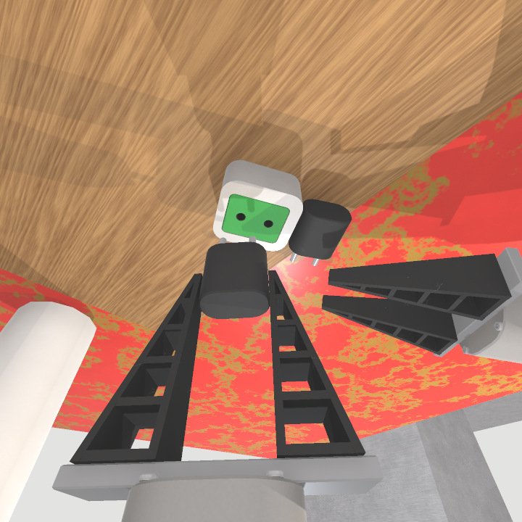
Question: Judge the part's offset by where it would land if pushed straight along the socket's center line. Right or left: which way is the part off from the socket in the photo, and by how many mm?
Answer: Left, 10 mm
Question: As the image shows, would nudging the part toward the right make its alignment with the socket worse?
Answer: No
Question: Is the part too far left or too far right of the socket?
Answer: left
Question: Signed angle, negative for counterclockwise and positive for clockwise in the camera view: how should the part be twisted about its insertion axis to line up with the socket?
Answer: 19°
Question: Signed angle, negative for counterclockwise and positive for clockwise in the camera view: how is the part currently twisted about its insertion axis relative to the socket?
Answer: -19°
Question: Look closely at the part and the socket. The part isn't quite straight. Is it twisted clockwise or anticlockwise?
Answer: anticlockwise
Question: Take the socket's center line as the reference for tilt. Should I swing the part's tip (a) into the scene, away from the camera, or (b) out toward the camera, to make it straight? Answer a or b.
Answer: b
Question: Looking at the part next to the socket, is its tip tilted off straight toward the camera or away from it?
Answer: Its tip is tilted off away from the camera.
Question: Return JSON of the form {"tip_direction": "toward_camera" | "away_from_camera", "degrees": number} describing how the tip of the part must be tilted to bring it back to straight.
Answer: {"tip_direction": "toward_camera", "degrees": 2}
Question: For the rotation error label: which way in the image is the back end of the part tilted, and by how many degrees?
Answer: Right, 3°
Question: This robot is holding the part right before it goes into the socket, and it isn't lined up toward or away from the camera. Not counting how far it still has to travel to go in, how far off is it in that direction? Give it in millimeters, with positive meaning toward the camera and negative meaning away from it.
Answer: -6 mm
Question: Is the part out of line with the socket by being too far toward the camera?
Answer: No
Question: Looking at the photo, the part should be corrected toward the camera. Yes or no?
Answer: Yes
